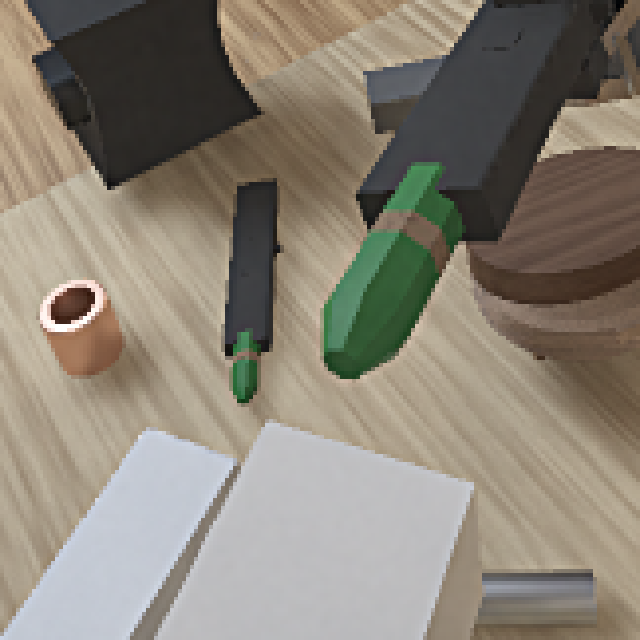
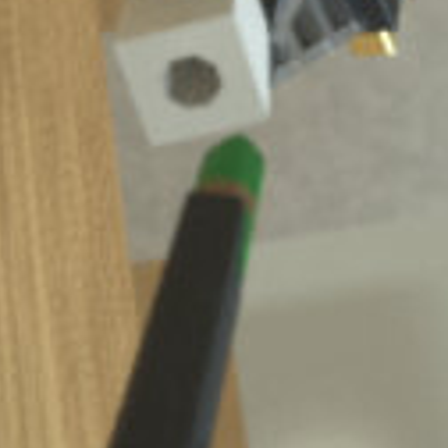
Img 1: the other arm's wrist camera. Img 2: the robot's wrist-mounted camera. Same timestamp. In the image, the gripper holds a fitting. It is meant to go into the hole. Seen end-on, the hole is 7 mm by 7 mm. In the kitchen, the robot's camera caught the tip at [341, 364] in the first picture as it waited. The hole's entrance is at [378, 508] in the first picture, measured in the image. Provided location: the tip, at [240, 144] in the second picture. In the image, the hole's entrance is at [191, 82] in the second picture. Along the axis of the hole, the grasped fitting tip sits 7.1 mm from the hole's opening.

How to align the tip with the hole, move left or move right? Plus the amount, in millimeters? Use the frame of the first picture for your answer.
7 mm right
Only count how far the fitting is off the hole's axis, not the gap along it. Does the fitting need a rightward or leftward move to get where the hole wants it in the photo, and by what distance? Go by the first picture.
Rightward, 7 mm
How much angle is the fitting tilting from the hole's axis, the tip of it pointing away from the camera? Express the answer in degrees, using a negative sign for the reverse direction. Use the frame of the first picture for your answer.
-6
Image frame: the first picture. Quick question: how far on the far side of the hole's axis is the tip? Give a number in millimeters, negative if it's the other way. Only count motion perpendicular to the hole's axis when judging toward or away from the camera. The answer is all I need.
-3
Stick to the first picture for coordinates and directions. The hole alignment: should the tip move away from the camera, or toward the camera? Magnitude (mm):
3 mm away
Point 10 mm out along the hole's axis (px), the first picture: [426, 386]
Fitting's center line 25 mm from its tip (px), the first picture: [457, 161]
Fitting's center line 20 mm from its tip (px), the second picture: [209, 267]
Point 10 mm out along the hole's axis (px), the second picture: [185, 129]
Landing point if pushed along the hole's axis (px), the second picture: [241, 110]
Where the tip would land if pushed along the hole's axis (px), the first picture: [300, 451]
